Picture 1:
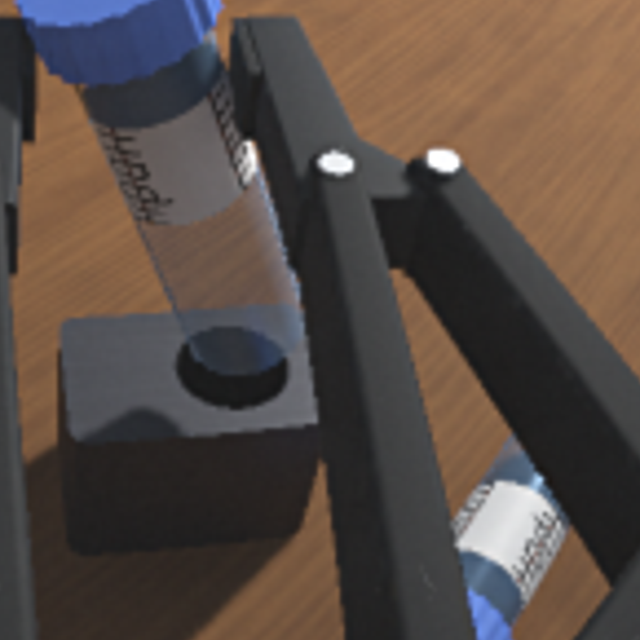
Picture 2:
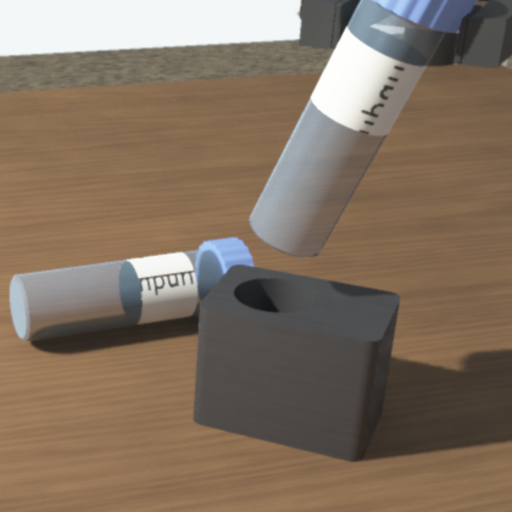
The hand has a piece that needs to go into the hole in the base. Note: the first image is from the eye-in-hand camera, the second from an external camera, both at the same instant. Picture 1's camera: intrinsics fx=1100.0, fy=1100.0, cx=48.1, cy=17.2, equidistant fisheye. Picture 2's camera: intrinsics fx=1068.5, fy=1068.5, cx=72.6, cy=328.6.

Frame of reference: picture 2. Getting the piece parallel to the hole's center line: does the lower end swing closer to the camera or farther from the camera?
closer
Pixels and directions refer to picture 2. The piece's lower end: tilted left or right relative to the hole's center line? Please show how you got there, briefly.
Lower end at (284, 236)
50 mm back along its center line: (359, 97)
If it were straight, that would be at (299, 80)
The difference has a component of 60.9 px right
At about 3.48 px/mm, that's 60.9 / 3.48 = 17.5 mm
Its top leans asin(17.5 / 50) = 20° that way, so its lower end points left
Answer: left
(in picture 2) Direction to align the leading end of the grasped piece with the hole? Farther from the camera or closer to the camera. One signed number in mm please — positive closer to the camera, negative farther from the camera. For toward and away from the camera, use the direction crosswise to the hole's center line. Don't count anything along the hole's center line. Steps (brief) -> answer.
Picture 2: lower end at (284, 236), hole at (273, 294)
Picture 1: lower end at (248, 330), hole at (232, 366)
Let g be the gap along the axis, d the offset away from picture 2's camera, and s the offset to the right in picture 2
s ≈ 1.4 mm
In picture 2 it looks 18.7 mm out along the axis: 0.91 g + 0.43 d = 18.7
In picture 1 it looks 7.9 mm out along the axis: 0.69 g - 0.62 d - 0.37 s = 7.9
Solving: g = 17.7 mm, d = 6.1 mm
Answer: 6.1
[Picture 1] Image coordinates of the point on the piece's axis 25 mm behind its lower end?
(217, 249)
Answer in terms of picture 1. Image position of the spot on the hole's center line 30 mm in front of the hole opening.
(248, 265)
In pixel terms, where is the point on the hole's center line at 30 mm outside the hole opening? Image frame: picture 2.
(282, 207)
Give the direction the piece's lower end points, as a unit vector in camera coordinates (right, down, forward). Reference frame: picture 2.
[-0.33, 0.77, 0.55]
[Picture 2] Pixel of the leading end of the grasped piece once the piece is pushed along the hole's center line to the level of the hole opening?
(279, 287)
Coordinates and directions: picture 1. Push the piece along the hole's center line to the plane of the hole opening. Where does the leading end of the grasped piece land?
(238, 387)
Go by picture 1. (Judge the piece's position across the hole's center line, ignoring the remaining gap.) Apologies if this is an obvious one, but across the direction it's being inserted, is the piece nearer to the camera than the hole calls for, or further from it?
nearer
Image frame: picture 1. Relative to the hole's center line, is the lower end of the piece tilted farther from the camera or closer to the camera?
farther
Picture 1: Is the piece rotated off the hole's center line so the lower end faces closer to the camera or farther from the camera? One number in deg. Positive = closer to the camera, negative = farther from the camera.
-8
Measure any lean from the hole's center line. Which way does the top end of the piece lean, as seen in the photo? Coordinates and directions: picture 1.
Left
